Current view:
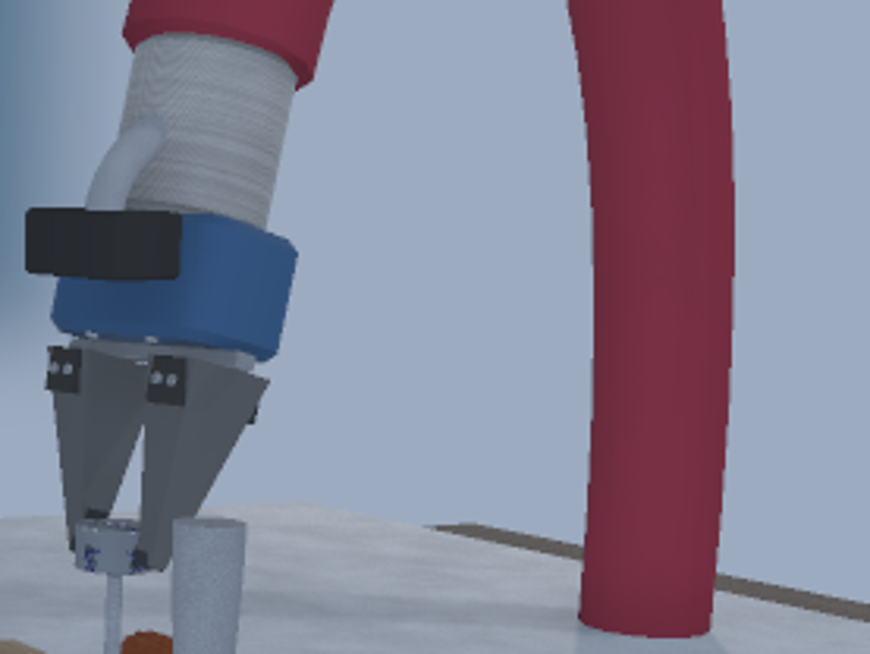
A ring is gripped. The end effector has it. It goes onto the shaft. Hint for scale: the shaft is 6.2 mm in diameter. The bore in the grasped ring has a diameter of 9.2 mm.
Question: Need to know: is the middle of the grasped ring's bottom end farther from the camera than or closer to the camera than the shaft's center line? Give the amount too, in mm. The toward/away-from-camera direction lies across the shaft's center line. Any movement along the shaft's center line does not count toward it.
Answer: Can't tell exactly from this view: somewhere between 24.0 mm closer and 4.0 mm farther. I'd look again from closer, or from another side.
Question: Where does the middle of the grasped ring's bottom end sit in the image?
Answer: [114, 567]
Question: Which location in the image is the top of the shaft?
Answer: [114, 575]
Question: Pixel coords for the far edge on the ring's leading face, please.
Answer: [114, 560]
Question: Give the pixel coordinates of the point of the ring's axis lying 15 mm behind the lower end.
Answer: [115, 528]
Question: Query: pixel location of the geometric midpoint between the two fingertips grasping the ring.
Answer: [115, 561]
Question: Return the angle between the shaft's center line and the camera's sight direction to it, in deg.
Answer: 80°
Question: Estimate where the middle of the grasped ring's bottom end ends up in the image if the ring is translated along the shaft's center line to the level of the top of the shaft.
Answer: [113, 575]
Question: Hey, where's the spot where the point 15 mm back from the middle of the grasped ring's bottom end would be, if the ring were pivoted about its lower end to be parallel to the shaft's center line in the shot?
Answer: [115, 528]
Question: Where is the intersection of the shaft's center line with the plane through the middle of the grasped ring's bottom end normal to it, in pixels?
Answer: [115, 567]
